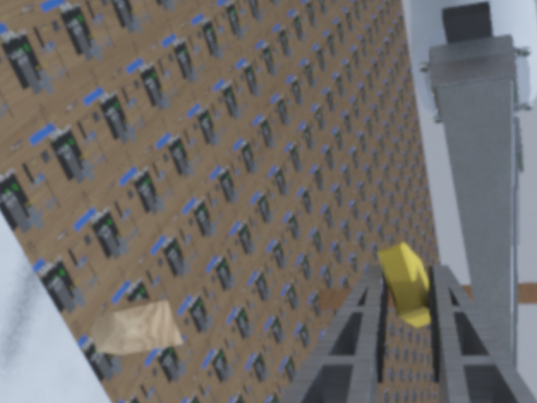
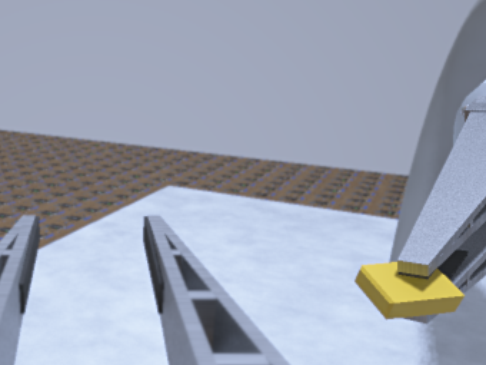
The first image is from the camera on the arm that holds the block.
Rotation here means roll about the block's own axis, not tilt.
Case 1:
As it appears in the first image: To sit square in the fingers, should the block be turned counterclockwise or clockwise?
Clockwise
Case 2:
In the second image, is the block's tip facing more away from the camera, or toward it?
Toward
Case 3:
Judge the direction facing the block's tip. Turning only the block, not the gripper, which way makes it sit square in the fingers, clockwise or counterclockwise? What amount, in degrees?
18° counterclockwise
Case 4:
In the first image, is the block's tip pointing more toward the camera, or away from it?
Away
